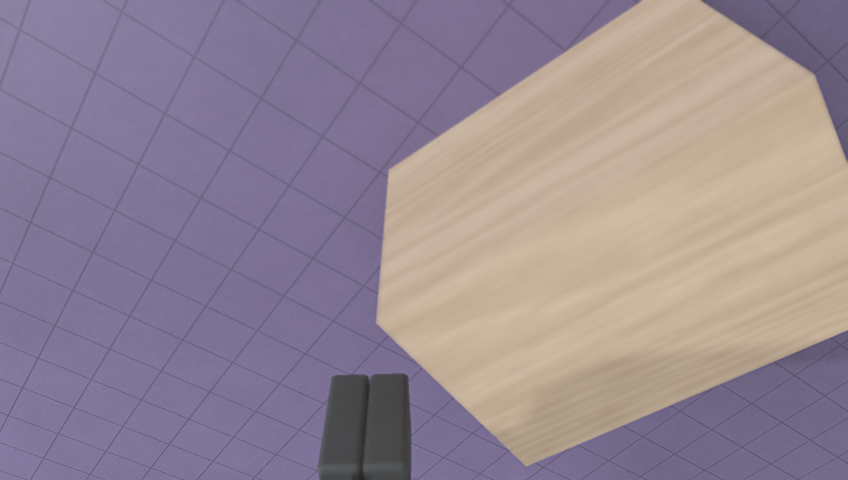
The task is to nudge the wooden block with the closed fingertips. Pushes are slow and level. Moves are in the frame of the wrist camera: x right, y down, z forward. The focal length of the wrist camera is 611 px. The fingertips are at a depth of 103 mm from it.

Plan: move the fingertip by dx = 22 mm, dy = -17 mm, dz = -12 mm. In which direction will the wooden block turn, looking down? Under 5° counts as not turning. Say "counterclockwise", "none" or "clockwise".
none

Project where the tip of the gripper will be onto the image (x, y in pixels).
[514, 313]

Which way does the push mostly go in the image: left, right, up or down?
right

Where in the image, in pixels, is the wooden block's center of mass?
[598, 226]

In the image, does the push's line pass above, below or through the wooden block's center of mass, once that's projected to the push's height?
Through it
